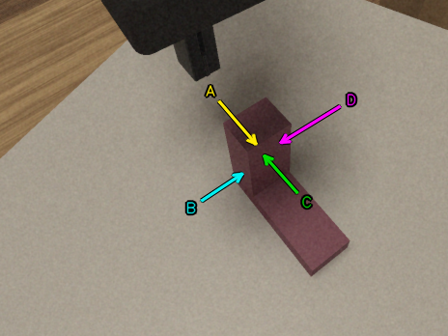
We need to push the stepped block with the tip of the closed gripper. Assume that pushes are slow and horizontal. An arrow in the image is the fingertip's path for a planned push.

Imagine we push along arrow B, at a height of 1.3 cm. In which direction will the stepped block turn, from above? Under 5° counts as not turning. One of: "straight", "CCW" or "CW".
CW
